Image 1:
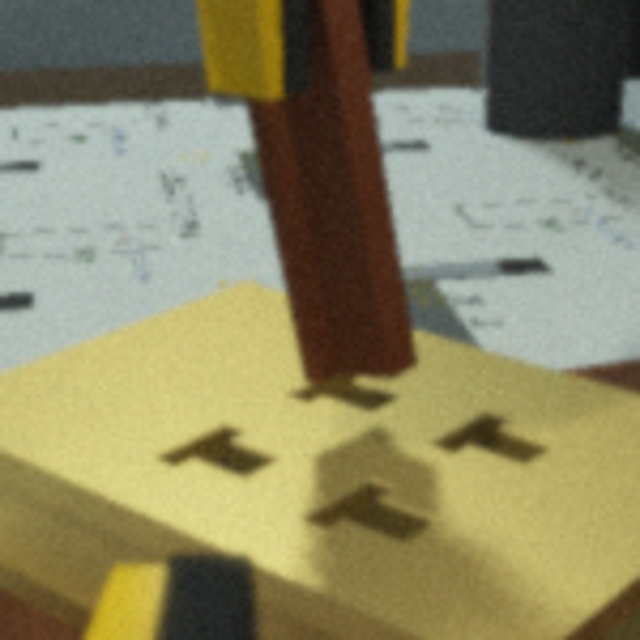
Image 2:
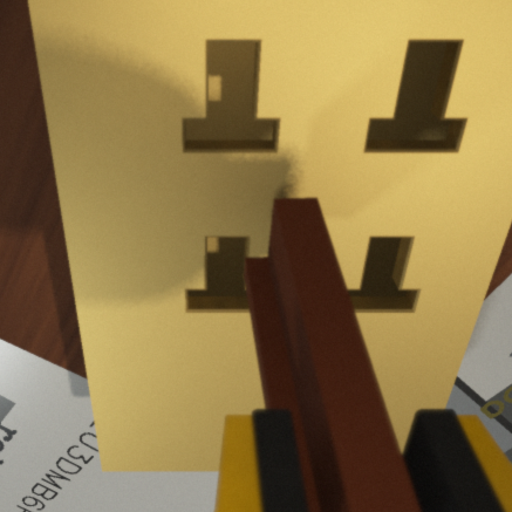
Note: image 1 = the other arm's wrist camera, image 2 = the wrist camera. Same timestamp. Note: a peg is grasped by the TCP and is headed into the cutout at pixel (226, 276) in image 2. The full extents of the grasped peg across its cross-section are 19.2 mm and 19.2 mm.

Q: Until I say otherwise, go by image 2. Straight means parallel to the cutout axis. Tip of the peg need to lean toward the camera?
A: No
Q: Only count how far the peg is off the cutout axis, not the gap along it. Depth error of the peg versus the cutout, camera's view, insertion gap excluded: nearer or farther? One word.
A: nearer
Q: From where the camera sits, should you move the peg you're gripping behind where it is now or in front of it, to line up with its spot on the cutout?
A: Behind
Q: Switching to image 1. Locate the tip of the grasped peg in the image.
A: [368, 368]
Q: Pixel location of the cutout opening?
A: [351, 392]
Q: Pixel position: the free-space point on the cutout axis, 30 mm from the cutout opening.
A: [349, 262]
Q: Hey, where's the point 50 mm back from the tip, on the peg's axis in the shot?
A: [321, 118]
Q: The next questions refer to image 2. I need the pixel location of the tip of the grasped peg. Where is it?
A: [289, 238]
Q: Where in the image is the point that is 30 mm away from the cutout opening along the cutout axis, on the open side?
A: [230, 339]
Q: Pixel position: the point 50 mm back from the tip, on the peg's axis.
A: [333, 411]
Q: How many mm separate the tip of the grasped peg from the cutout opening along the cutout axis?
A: 14.1 mm
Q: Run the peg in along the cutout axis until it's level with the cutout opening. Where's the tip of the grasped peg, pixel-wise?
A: [283, 213]
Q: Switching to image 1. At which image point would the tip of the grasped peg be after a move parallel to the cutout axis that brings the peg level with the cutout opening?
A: [369, 430]
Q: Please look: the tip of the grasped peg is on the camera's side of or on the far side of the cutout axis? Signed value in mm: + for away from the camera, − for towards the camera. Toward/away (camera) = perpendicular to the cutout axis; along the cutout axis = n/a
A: -20.3
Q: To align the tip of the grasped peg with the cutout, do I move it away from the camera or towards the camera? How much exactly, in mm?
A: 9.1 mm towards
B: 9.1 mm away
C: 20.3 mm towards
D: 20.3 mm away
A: D
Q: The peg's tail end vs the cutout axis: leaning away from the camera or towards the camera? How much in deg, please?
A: Away, 4°
